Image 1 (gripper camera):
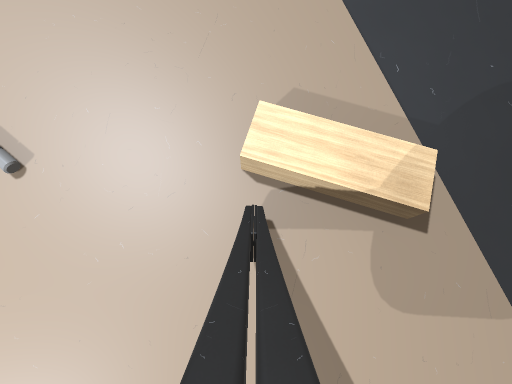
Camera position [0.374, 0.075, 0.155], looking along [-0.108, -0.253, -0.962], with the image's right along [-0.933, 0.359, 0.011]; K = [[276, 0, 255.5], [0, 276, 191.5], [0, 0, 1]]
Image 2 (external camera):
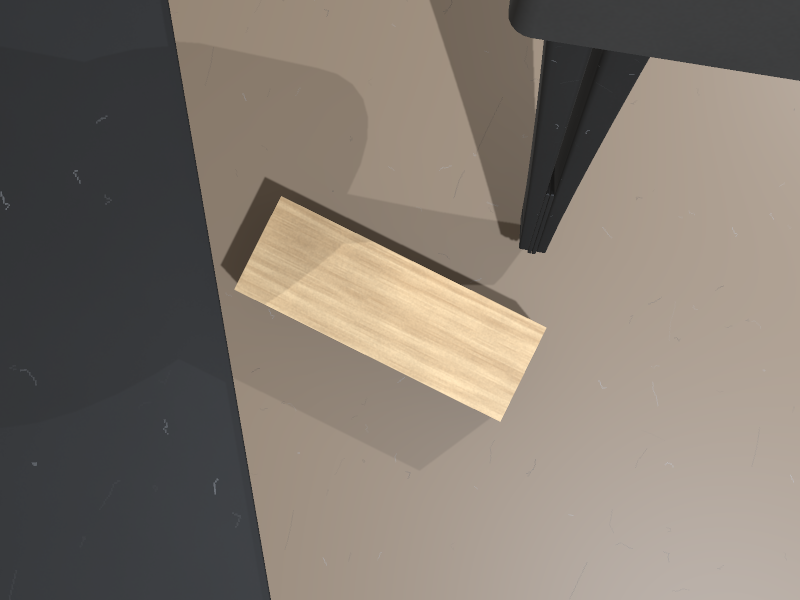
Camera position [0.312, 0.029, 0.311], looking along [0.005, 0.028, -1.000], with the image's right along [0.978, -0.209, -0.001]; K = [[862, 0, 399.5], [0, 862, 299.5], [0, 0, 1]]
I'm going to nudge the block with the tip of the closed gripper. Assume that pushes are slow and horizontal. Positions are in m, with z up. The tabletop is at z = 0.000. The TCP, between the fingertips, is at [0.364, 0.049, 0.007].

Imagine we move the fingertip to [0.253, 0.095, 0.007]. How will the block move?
It slides along with almost no turn.

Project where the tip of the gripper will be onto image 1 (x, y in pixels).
[473, 223]
